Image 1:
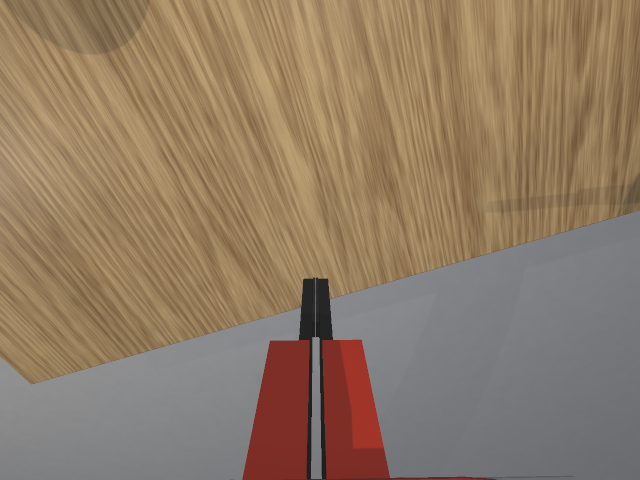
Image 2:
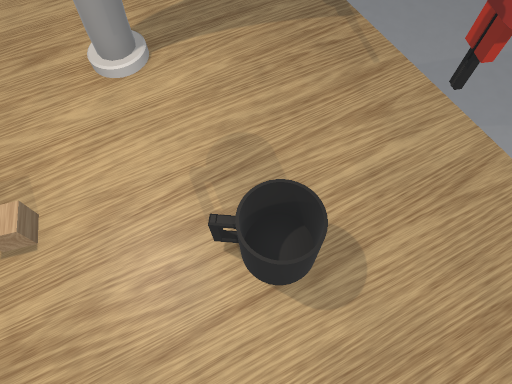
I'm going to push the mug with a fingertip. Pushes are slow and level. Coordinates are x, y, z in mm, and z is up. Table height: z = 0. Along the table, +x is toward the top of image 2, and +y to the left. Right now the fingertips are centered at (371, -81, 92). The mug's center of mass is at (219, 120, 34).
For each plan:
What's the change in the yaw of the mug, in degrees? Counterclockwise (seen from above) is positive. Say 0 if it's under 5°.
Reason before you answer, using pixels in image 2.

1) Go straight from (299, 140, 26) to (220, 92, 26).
Center of mass: (274, 236)
Path: (255, 175) to (300, 238)
Looking along the push, its line passes 24 mm left of the center of mass.
Pushing on the left turns it clockwise.
Answer: -46
